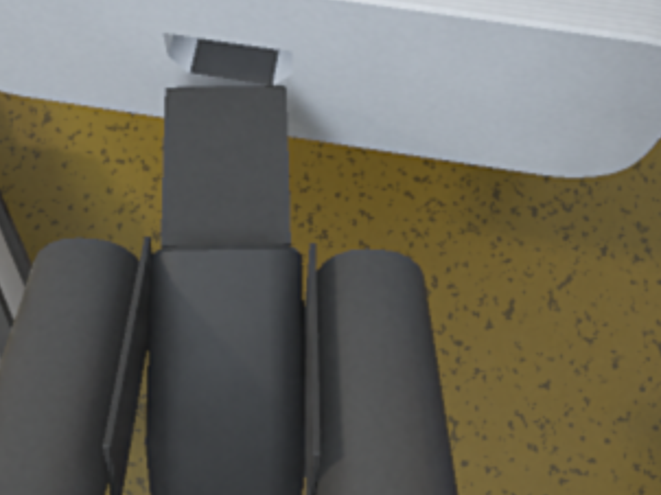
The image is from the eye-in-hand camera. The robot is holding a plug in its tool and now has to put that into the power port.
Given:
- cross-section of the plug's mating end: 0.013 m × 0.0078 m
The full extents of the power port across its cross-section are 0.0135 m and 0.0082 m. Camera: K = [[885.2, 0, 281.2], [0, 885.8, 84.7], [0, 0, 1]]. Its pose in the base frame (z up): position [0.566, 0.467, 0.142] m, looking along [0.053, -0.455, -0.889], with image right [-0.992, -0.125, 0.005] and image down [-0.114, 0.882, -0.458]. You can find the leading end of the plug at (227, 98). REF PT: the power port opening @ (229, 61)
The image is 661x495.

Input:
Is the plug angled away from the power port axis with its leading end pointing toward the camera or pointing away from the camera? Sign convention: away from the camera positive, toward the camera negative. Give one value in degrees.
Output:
-4
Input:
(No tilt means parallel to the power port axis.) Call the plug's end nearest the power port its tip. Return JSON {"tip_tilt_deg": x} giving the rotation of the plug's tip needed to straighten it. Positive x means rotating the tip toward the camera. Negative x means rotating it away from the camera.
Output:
{"tip_tilt_deg": -4}
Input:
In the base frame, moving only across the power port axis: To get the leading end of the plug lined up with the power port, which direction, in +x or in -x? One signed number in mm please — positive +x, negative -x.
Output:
-0.3
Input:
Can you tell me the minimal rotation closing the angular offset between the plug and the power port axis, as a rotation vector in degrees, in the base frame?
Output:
[6, 0, -11]
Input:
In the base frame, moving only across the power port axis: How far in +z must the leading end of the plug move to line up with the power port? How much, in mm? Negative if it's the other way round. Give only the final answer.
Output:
6.1
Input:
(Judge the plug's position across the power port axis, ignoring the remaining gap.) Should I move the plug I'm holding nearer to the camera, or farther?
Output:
I should move it nearer.
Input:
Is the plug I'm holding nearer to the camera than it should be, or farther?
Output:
It's farther than it should be.
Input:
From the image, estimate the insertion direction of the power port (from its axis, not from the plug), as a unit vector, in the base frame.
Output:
[-0.04, -1.00, 0.00]
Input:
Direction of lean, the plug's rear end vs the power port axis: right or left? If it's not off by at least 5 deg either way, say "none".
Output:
right
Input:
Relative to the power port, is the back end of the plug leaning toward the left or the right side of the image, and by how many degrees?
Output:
Toward the right side, 11 degrees
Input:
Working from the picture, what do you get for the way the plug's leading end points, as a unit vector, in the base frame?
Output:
[0.15, -0.98, 0.10]
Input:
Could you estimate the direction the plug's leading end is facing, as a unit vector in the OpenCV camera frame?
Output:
[-0.02, -0.93, 0.37]
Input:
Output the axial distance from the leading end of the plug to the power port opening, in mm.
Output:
1.4 mm
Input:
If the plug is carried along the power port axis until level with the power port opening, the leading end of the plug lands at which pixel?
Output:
(229, 87)
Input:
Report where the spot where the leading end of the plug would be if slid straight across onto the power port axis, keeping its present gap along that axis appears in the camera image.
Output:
(226, 72)
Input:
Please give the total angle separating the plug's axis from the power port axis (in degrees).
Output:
12 deg
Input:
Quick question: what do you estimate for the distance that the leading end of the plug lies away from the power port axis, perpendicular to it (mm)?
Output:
6.1 mm
